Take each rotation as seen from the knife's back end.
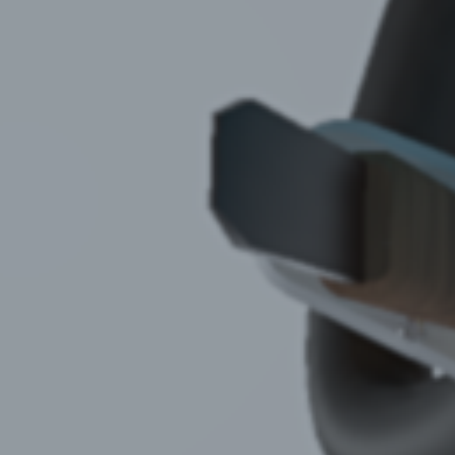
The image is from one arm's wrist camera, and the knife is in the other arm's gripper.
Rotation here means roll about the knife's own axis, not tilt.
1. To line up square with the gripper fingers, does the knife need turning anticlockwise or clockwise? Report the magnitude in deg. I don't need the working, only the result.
Anticlockwise, 25 deg
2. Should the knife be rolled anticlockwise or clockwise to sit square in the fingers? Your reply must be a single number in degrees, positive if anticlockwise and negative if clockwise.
25
